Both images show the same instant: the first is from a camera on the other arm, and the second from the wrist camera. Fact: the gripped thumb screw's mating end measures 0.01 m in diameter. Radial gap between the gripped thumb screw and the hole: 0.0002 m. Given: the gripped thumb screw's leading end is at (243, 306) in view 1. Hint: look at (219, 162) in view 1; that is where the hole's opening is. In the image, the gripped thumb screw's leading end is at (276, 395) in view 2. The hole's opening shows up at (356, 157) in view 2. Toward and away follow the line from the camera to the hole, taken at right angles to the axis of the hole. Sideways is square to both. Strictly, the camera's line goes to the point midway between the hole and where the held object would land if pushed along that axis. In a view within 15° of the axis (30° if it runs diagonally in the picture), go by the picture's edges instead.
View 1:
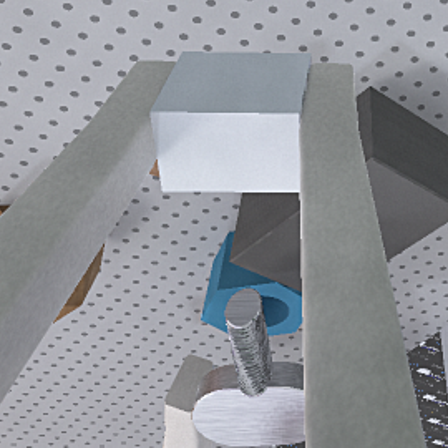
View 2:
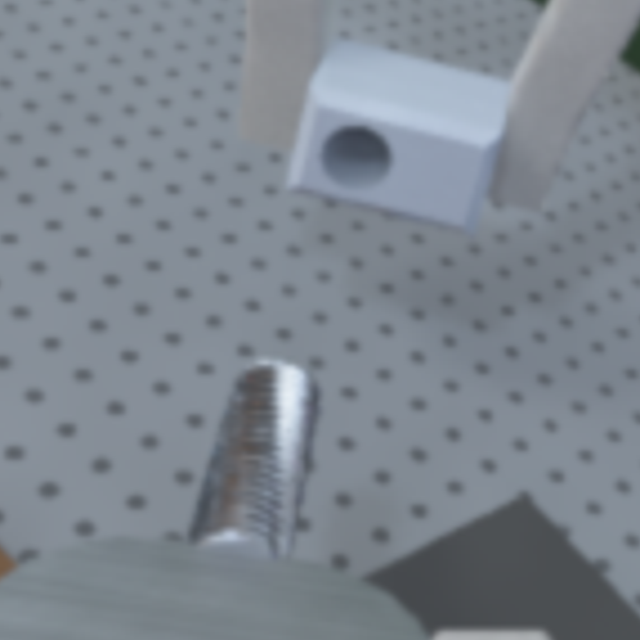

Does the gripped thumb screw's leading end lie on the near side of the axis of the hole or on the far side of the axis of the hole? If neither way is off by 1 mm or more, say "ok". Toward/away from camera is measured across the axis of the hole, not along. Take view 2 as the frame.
far side
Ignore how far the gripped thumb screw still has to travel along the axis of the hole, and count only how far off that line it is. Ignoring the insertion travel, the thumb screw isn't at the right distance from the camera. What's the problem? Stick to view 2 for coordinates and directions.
It's too far from the camera.
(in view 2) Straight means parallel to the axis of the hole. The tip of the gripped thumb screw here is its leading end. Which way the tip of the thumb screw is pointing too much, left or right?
It points too much to the left.
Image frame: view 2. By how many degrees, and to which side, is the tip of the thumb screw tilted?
4° to the left
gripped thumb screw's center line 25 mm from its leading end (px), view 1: (254, 365)
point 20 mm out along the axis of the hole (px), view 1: (226, 224)
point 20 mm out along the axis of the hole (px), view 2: (333, 218)
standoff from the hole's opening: 56.4 mm
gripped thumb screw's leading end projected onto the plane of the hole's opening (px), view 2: (355, 181)
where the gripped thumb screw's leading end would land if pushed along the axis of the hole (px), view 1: (227, 148)
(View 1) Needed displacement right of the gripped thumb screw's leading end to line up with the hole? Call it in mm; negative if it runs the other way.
-2.1
